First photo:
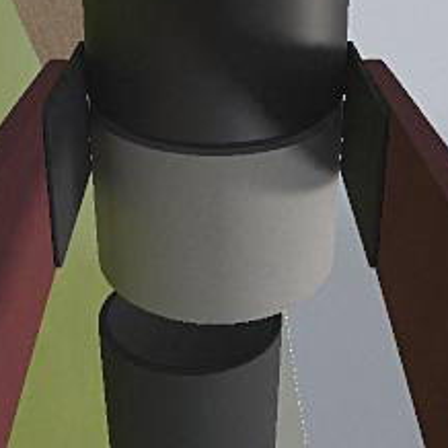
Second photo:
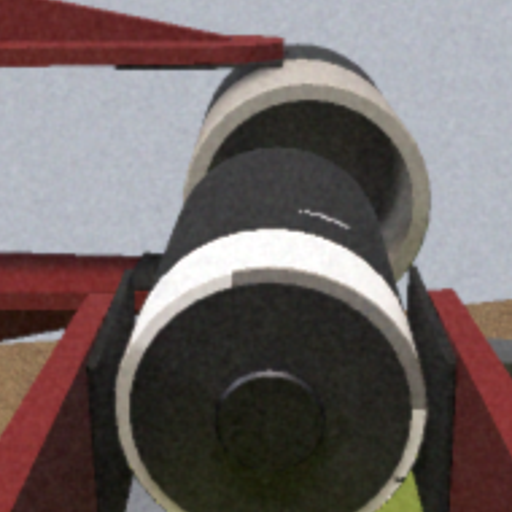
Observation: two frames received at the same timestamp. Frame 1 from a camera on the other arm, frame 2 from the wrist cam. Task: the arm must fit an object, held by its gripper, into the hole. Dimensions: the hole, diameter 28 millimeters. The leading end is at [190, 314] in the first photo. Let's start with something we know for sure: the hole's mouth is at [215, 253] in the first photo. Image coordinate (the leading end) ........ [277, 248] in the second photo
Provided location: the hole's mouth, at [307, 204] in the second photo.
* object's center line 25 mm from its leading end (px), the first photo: [192, 435]
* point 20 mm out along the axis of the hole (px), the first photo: [215, 357]
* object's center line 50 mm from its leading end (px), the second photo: [270, 417]
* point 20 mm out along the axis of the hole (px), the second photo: [313, 246]
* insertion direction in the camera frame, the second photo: [0.00, -0.18, 0.98]
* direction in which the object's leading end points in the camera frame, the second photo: [0.02, -0.18, 0.98]
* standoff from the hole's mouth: 0.0081 m
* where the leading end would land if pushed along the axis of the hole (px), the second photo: [276, 231]
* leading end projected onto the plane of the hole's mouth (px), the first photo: [189, 269]
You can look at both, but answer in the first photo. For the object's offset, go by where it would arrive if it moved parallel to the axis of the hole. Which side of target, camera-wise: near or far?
Near.
